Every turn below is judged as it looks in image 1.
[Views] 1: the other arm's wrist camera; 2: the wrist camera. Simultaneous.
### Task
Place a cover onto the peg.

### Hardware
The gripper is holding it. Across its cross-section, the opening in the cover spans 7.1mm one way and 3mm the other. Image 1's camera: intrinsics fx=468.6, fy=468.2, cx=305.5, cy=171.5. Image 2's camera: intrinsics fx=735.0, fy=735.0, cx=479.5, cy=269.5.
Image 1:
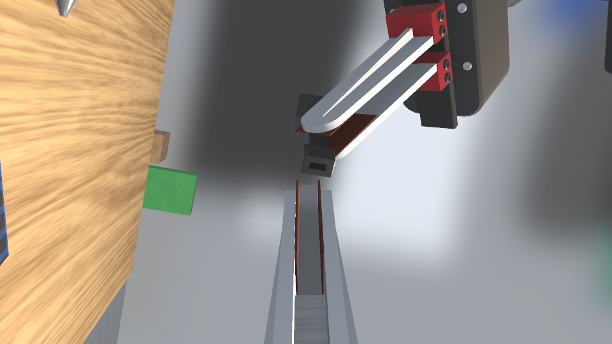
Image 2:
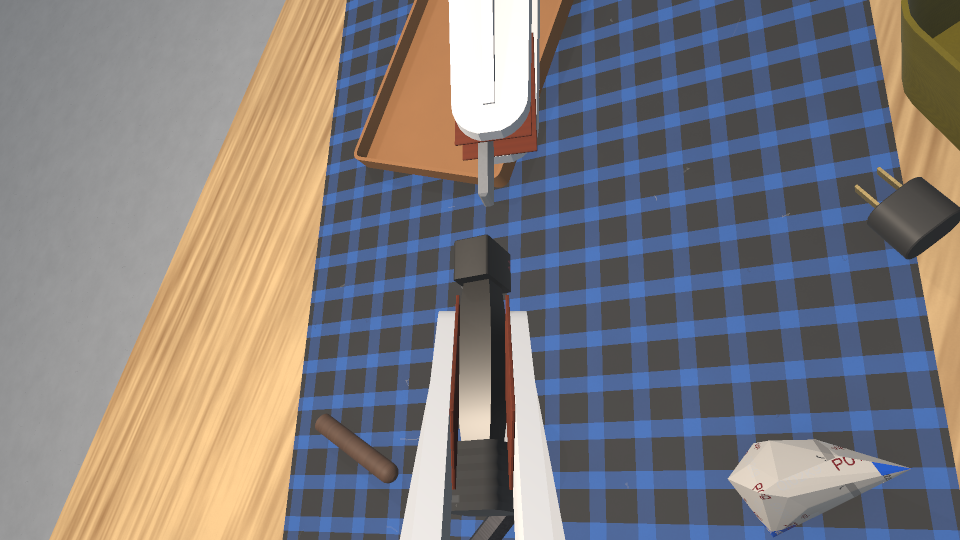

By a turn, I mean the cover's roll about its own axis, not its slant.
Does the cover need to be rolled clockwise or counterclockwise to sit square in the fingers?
Counterclockwise
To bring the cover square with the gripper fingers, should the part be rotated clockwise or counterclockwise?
Counterclockwise
